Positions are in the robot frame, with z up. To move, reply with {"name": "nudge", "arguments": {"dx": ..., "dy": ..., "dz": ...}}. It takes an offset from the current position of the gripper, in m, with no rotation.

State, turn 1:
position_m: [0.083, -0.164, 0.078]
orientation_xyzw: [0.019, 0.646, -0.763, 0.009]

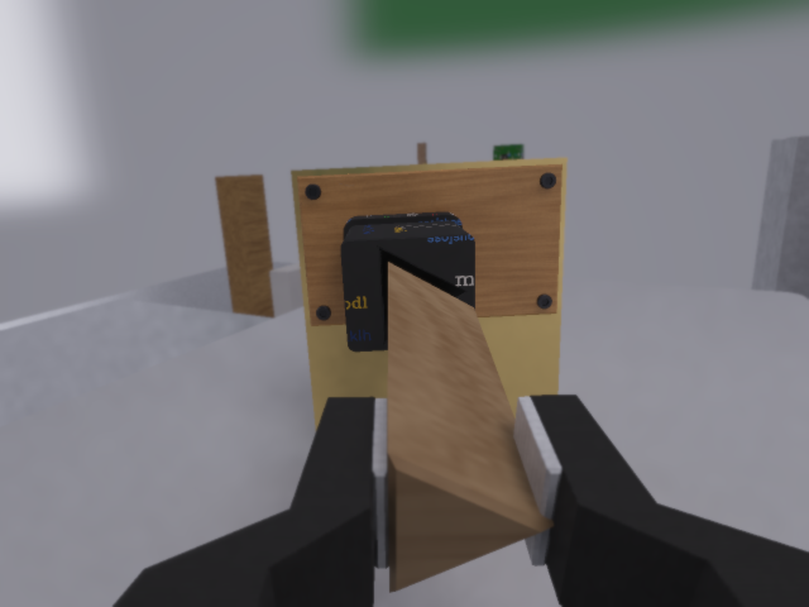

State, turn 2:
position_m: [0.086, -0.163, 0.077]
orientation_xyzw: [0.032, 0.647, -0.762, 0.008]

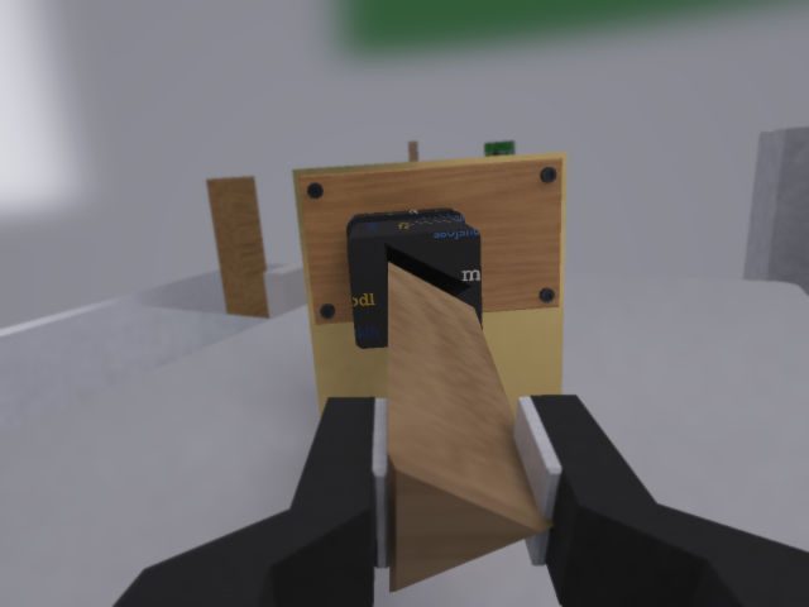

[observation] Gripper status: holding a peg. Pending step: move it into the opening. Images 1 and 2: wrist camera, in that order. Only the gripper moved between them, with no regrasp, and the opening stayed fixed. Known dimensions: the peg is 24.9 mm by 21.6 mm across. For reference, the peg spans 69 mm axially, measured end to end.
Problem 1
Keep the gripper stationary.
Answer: {"name": "nudge", "arguments": {"dx": 0.000, "dy": 0.000, "dz": 0.000}}
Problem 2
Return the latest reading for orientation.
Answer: [0.032, 0.647, -0.762, 0.008]
